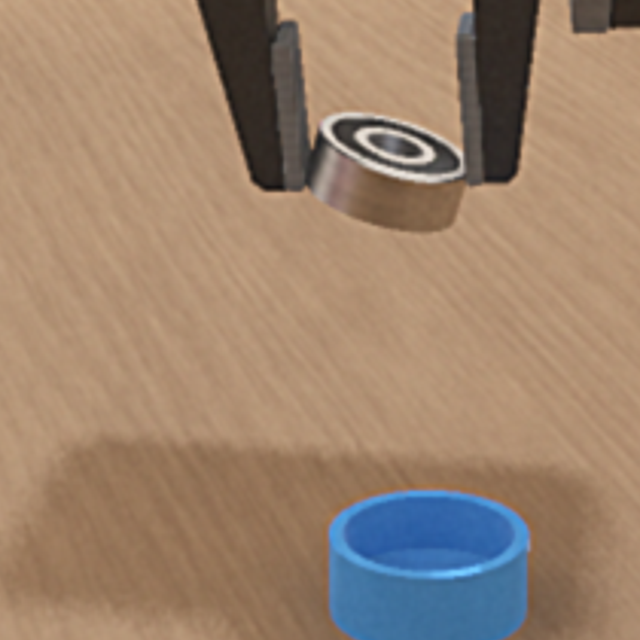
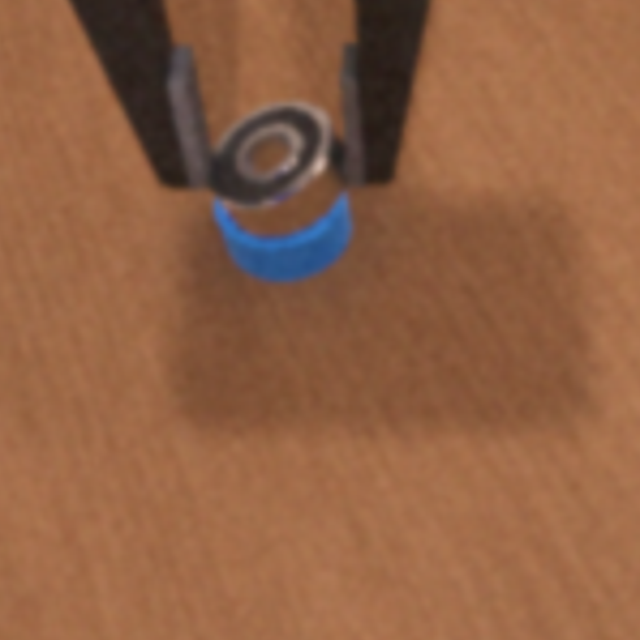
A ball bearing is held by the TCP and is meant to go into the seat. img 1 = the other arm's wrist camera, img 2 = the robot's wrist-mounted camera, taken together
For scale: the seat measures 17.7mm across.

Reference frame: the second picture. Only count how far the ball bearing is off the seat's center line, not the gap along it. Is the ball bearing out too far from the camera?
No
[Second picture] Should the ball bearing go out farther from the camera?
Yes
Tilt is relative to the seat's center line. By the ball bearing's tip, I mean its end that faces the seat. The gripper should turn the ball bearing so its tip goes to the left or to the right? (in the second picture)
So the tip goes to the left.
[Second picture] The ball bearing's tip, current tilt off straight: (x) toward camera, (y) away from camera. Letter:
x
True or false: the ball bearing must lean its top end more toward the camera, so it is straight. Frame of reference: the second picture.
True
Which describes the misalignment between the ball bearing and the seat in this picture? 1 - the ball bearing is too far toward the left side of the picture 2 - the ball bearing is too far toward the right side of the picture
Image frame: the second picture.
2
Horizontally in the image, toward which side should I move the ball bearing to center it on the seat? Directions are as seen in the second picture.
The left.
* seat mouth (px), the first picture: [428, 532]
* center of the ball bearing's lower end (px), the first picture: [380, 197]
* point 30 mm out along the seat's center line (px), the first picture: [430, 257]
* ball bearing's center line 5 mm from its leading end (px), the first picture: [392, 154]
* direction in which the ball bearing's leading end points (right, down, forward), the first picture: [-0.27, 0.87, 0.42]
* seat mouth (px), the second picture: [279, 196]
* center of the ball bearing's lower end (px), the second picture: [289, 183]
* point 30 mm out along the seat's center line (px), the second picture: [240, 54]
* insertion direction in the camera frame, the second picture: [0.06, 0.53, 0.84]
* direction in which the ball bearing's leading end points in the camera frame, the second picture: [0.33, 0.51, 0.79]
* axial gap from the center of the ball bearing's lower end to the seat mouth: 0.0286 m
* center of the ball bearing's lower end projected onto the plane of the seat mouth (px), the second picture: [322, 310]
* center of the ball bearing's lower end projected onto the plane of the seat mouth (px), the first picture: [380, 442]
